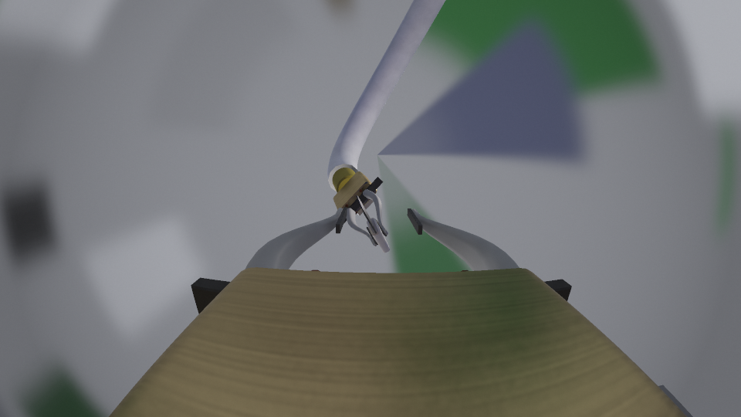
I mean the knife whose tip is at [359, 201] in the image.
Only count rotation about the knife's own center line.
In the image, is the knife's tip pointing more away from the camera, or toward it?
Toward
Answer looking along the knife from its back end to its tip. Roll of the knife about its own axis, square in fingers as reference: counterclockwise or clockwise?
Counterclockwise
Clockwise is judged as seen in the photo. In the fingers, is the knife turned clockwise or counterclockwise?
Clockwise
